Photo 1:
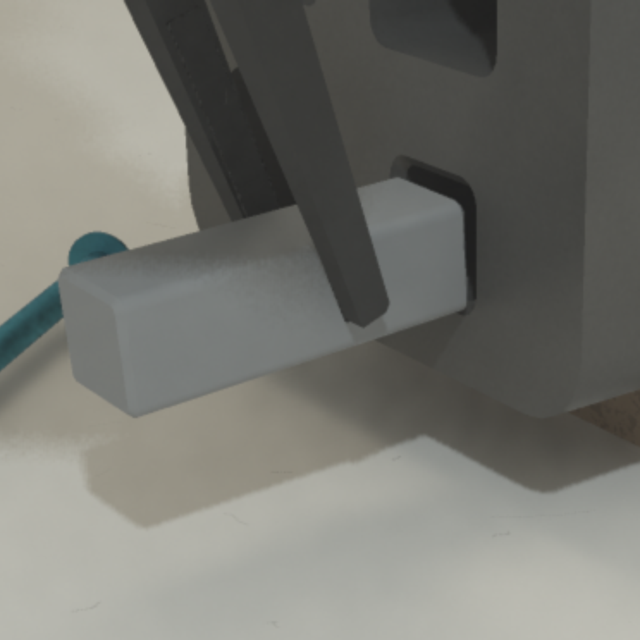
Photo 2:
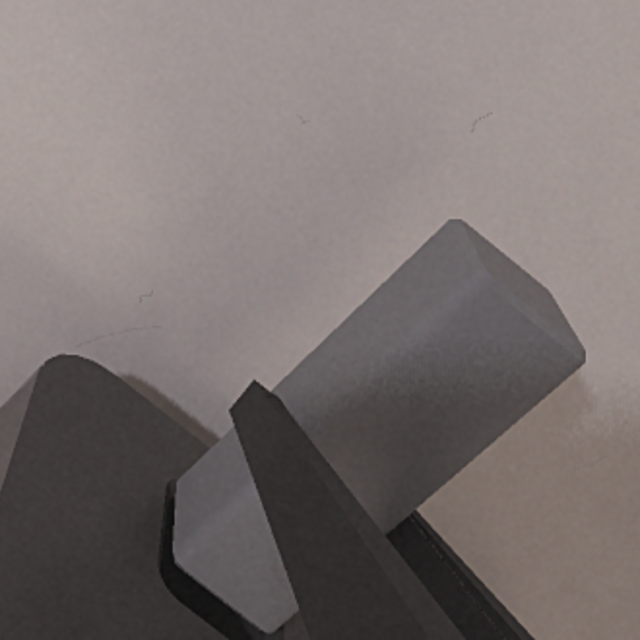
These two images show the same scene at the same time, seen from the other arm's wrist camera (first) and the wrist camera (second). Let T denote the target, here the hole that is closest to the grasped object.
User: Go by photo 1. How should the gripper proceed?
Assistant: Tilt the grasped object's back end 3.5 degrees up in the image, pivoting on its leading end. Shift the grasped object 1.0 mm up in the image and 0.9 mm away from the camera. Then guide it straight in.
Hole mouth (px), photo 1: [432, 235]
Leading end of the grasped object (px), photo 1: [434, 242]
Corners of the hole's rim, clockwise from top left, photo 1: [396, 163], [469, 191], [469, 307], [398, 275]
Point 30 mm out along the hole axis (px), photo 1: [246, 275]
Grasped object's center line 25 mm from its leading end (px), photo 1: [281, 287]
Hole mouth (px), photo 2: [223, 568]
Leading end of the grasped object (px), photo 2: [219, 556]
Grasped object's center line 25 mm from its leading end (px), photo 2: [354, 433]
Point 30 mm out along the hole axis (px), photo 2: [390, 429]
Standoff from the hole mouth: 0.6 mm
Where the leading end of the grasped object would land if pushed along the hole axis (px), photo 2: [215, 559]
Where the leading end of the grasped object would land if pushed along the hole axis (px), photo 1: [437, 241]
